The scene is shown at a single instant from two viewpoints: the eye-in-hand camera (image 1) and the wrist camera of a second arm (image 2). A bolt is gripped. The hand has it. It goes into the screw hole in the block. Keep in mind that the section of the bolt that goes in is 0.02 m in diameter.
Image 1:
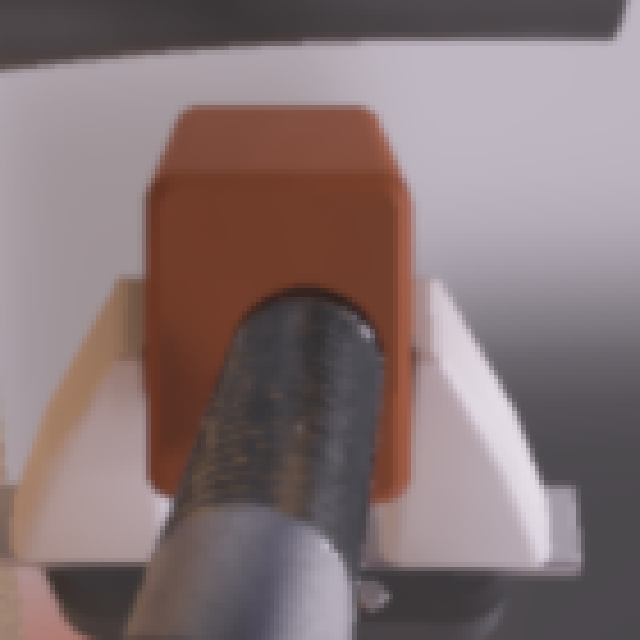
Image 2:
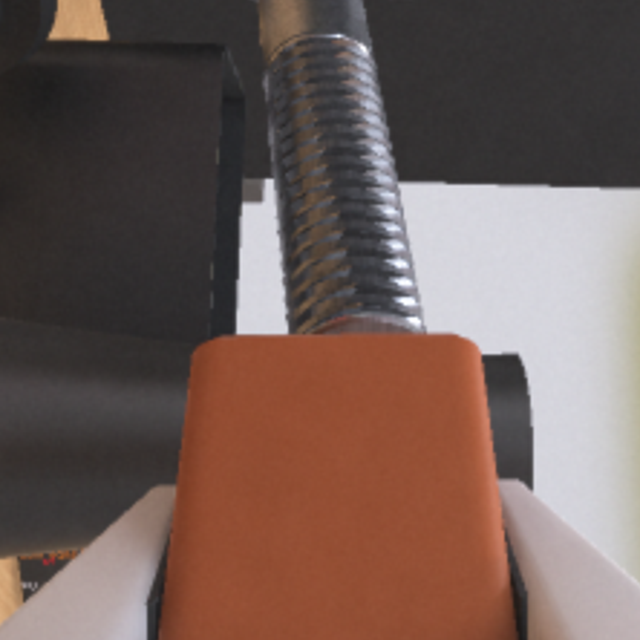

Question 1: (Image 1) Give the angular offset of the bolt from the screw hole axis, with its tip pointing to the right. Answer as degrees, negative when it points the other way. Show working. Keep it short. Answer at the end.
Tip at [304, 370]
50 mm back along its center line: [257, 566]
If it were straight, that would be at [312, 514]
The difference has a component of 58.4 px to the left
At about 10.5 px/mm, that's 58.4 / 10.5 = 5.6 mm
Its back end leans asin(5.6 / 50) = 6° that way, so its tip points to the right
Final answer: +6
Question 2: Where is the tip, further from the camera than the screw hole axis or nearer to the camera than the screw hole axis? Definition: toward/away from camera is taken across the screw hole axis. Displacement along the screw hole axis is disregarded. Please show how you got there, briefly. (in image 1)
Image 1: tip at [304, 370], screw hole at [306, 363]
Image 2: tip at [360, 358], screw hole at [365, 418]
Let g be the gap along the axis, d the offset away from image 1's camera, and s the offset to the right in image 1
s ≈ -0.2 mm
In image 1 it looks 0.9 mm out along the axis: 0.26 g + 0.96 d = 0.9
In image 2 it looks 7.9 mm out along the axis: 0.82 g + 0.57 d - 0.05 s = 7.9
Solving: g = 11.1 mm, d = -2.1 mm
Final answer: Nearer
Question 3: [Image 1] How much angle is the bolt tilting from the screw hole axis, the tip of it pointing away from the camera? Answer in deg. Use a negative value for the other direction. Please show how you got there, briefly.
Tip at [304, 370]
50 mm back along its center line: [257, 566]
If it were straight, that would be at [312, 514]
The difference has a component of 52.0 px further from the camera
At about 10.24 px/mm, that's 52.0 / 10.24 = 5.1 mm
Its back end leans asin(5.1 / 50) = 6° that way, so its tip points nearer to the camera
Final answer: -6
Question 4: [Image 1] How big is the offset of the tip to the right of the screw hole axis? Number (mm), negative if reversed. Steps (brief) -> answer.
Tip at [304, 370], screw hole at [306, 363]
Gap along the axis ≈ 11.0 mm
Pushed straight in, it lands at [303, 347]
Its miss has a component of 1.8 px to the left
Scale that way ≈ 7.76 px/mm
Offset = 1.8 / 7.76 = 0.2 mm
Final answer: -0.2
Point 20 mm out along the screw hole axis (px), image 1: [308, 408]
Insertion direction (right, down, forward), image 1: [0.04, -0.08, 1.00]
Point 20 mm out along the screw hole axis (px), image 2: [361, 298]
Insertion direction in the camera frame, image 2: [0.03, 0.61, -0.79]
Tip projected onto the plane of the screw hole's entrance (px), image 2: [362, 427]
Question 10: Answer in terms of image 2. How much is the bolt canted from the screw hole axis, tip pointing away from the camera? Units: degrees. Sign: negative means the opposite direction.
+6
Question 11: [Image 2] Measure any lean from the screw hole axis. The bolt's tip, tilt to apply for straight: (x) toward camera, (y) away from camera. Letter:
x
